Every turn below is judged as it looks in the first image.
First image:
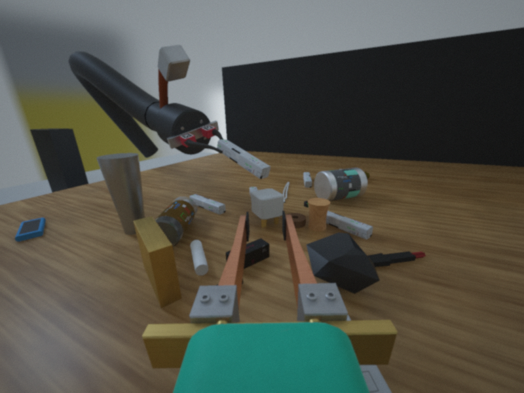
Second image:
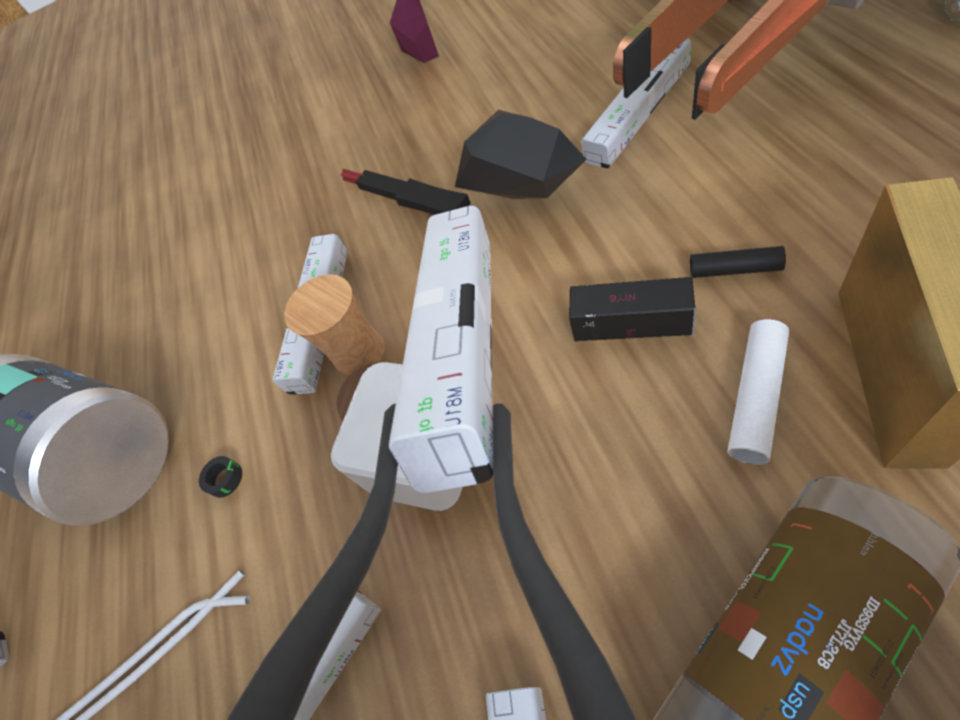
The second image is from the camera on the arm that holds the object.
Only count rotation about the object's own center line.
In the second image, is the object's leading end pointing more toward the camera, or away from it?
Away

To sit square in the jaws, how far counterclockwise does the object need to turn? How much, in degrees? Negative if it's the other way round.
15.8
